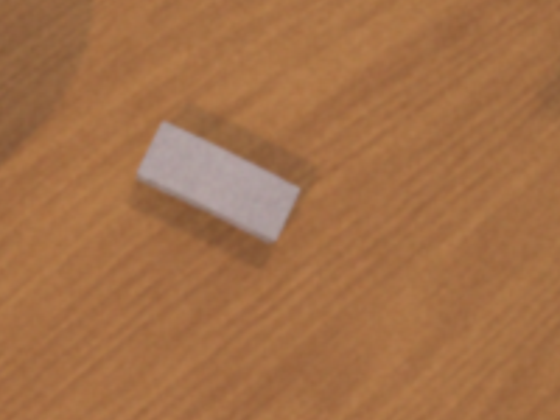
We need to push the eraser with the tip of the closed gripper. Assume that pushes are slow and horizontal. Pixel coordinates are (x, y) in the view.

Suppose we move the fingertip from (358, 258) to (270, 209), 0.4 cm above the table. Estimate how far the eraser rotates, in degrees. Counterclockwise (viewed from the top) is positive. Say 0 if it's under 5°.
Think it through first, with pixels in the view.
In the view, it goes mostly left.
The center of mass is at (217, 182).
The push's line passes through the center of mass.
Pushing left, through the center of mass, slides it with almost no turn.
Answer: 0
